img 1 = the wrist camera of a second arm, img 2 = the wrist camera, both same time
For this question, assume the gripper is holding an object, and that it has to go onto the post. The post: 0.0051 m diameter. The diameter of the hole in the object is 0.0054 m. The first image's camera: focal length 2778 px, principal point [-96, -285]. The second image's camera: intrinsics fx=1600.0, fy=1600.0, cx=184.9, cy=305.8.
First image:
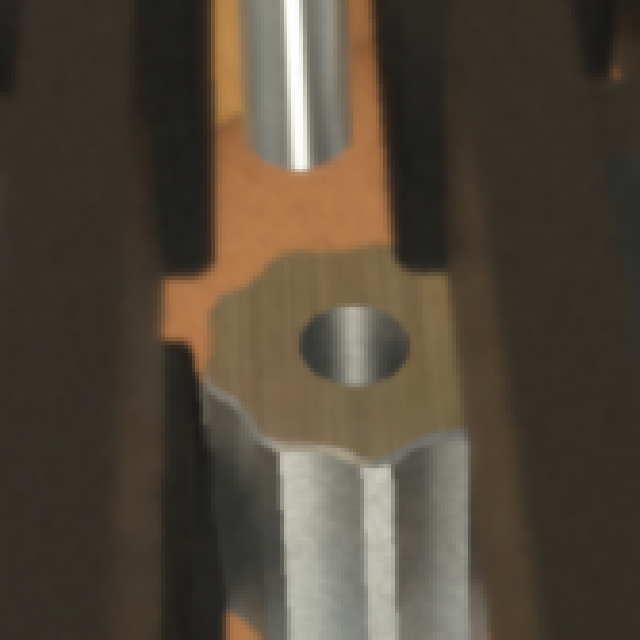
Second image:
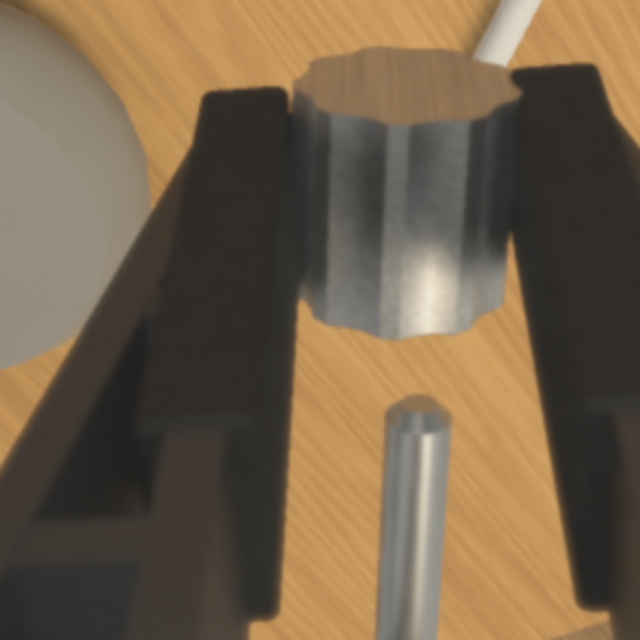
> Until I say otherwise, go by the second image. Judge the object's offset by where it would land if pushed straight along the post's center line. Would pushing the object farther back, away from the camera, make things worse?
No
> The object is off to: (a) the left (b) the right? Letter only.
a
